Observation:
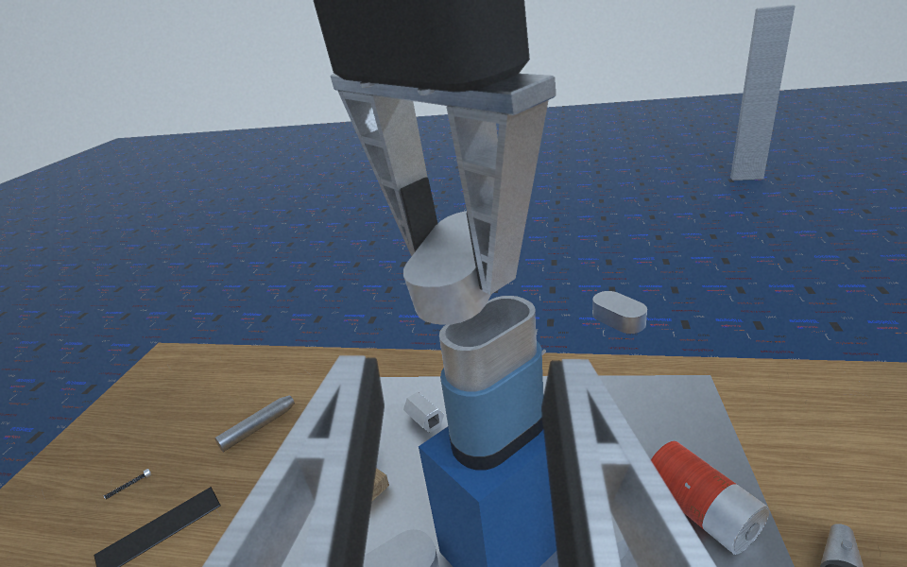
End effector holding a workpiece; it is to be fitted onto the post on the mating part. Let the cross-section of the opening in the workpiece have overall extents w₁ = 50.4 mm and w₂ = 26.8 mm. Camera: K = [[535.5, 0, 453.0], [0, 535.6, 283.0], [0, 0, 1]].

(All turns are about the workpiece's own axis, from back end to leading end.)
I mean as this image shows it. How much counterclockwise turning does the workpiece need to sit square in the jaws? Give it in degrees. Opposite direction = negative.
-26.0
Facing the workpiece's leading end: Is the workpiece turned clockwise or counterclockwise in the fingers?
Clockwise
